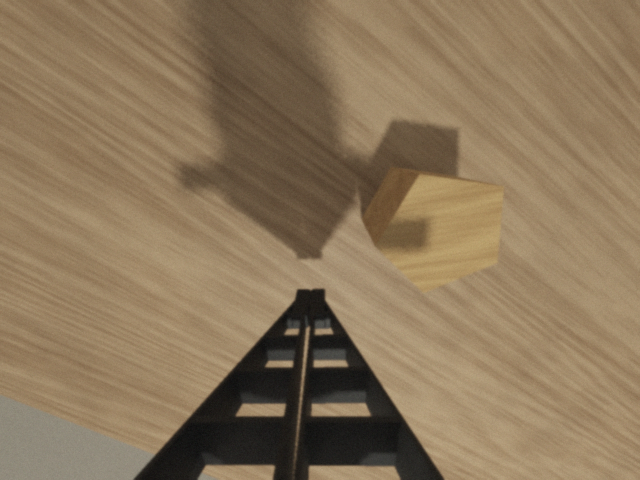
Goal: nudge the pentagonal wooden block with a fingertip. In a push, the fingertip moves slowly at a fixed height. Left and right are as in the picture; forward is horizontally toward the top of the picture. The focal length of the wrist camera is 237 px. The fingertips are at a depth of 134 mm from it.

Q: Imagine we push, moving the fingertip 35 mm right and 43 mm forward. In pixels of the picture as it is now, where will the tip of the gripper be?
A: (379, 222)

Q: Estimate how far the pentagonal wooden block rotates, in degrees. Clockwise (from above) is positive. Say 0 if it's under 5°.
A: 21
